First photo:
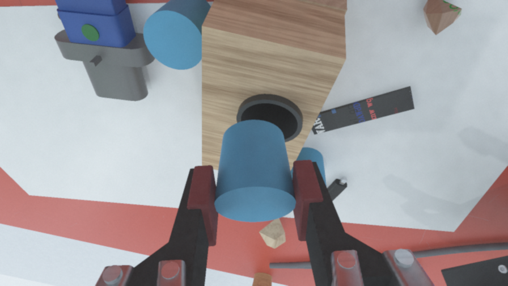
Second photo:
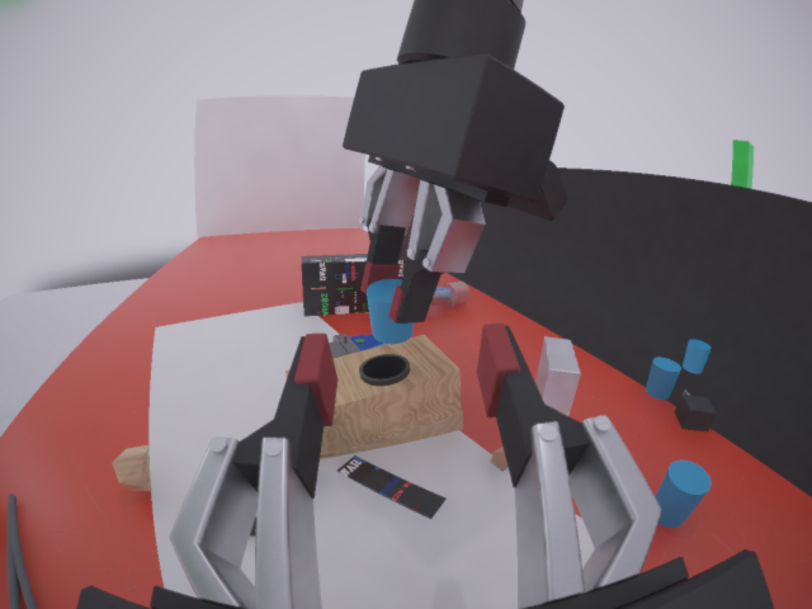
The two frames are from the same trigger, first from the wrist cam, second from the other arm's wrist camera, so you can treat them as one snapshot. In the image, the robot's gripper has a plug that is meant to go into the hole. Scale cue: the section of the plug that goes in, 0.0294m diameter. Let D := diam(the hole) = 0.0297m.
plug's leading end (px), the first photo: [253, 140]
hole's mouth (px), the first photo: [268, 123]
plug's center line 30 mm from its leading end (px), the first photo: [255, 201]
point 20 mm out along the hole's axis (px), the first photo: [263, 155]
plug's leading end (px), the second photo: [392, 331]
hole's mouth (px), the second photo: [384, 366]
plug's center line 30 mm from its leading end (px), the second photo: [391, 292]
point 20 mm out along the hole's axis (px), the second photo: [380, 340]
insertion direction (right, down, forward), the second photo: [0.10, 0.92, 0.37]
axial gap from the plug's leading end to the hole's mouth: 20.6 mm
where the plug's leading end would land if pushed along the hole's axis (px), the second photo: [396, 358]
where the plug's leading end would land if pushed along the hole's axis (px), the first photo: [260, 106]
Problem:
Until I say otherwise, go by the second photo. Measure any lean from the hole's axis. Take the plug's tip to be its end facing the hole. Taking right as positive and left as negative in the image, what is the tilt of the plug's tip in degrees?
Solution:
-5°
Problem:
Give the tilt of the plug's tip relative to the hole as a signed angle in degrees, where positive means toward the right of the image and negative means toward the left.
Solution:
-5°
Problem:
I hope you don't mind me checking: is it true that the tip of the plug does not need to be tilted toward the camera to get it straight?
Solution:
No
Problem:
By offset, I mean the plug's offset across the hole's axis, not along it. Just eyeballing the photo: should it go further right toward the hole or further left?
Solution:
It should go further left.
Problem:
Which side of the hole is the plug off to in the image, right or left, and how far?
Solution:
Right, 9.0 mm
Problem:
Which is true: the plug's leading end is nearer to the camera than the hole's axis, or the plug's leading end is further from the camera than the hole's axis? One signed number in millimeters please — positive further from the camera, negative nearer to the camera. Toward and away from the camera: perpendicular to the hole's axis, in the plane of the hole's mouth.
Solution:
9.0
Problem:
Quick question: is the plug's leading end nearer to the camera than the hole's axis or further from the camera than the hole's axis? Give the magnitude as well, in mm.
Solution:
further, 9.0 mm
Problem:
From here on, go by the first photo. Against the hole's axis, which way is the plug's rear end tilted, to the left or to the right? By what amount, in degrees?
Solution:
right, 11°
